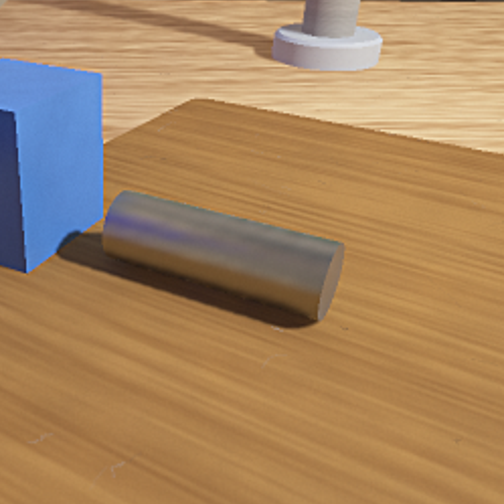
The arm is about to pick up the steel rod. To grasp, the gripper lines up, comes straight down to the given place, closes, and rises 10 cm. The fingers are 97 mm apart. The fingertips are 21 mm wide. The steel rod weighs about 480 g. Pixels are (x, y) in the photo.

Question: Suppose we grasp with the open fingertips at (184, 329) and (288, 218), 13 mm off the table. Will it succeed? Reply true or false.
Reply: true
